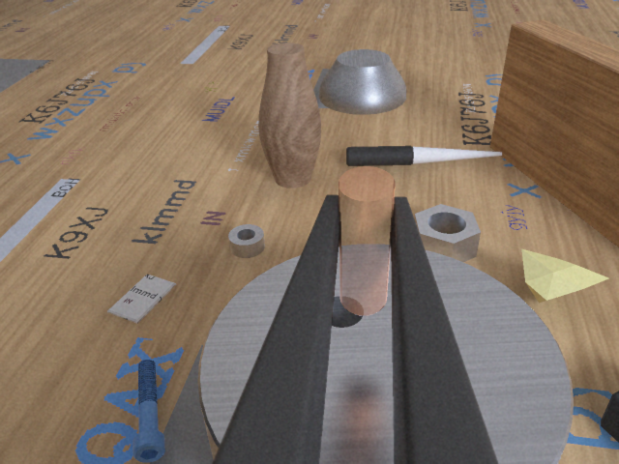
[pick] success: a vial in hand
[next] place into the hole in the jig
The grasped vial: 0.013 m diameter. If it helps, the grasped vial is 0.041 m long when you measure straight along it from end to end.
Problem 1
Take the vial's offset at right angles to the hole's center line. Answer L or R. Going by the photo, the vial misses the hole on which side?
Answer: R
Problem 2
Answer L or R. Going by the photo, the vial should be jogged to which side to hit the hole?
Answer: L
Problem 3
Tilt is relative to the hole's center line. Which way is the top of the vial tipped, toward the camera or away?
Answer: toward
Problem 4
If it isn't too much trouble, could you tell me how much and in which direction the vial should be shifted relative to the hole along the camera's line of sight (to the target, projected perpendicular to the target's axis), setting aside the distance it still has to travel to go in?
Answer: 15.0 mm away from the camera
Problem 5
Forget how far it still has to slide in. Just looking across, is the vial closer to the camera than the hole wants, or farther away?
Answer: closer
